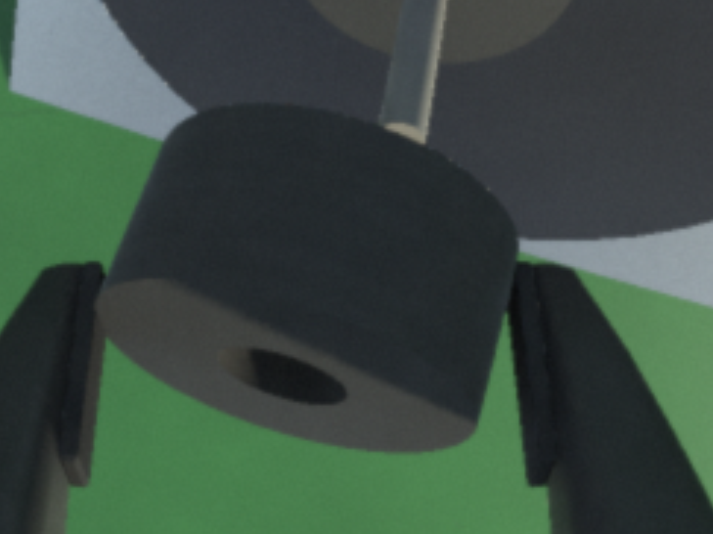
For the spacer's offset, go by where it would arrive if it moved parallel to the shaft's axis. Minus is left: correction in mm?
5.9 mm
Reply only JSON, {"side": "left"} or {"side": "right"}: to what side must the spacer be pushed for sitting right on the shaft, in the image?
{"side": "right"}
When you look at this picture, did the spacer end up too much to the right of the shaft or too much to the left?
left
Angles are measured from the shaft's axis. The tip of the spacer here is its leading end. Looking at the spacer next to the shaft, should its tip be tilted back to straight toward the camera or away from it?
Its tip should be tilted back away from the camera.
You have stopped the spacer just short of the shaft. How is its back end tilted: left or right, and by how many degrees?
Left, 5°
